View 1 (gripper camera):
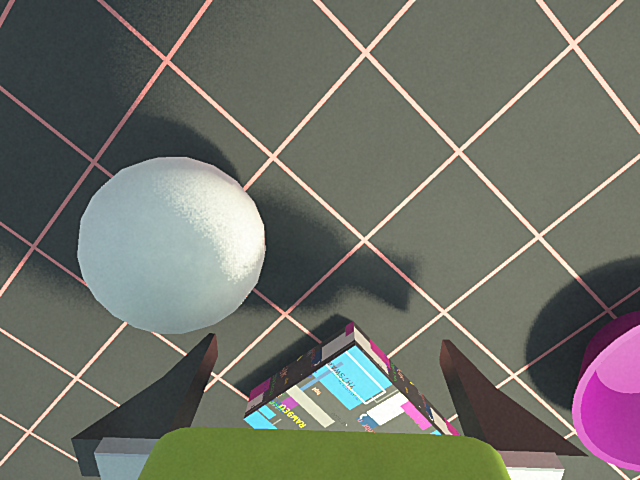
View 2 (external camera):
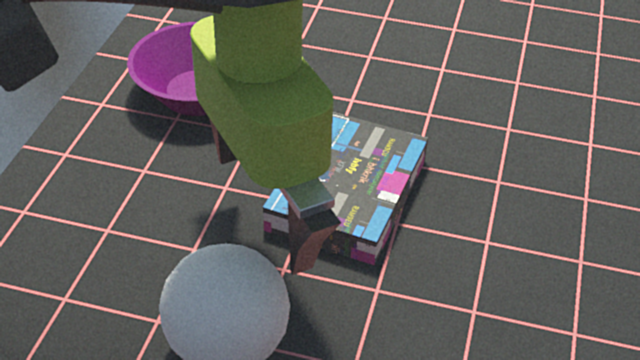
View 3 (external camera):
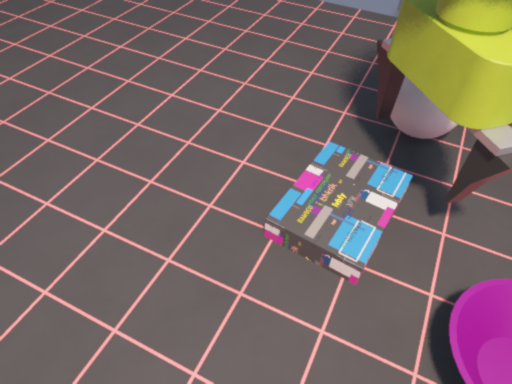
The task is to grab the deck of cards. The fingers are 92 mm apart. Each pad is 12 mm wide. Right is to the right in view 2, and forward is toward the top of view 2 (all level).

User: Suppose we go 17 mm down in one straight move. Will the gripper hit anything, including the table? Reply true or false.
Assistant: false
